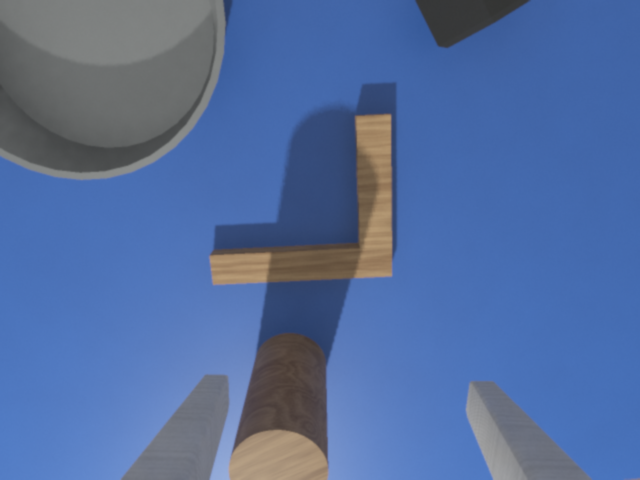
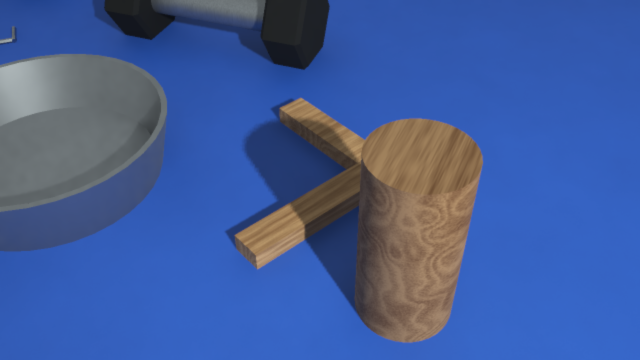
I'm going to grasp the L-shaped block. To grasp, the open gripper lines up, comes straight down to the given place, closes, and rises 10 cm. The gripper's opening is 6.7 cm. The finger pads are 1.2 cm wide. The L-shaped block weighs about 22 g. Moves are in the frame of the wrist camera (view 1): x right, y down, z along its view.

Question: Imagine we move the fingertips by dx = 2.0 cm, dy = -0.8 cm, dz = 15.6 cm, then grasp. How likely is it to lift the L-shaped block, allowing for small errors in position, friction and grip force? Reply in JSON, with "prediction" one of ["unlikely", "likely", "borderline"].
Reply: {"prediction": "unlikely"}

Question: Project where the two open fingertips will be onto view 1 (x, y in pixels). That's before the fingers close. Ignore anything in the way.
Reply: [310, 297] and [420, 299]

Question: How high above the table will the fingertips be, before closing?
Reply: 0.7 cm
